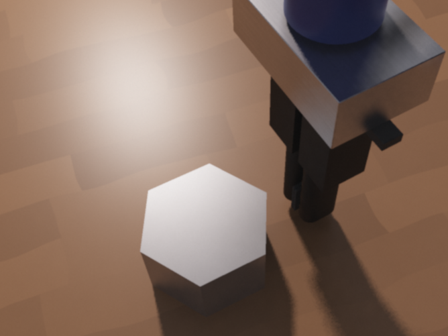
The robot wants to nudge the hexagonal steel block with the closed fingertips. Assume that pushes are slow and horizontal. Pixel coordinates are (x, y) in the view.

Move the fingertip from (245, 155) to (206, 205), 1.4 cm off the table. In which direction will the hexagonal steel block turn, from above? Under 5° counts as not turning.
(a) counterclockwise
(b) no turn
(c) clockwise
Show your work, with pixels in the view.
In the view, it goes mostly down.
The center of mass is at (207, 240). Projected to the push's height, it's at (208, 246).
The push's line passes left of the center of mass.
Pushing down, left of the center of mass, turns it counterclockwise.
Answer: a
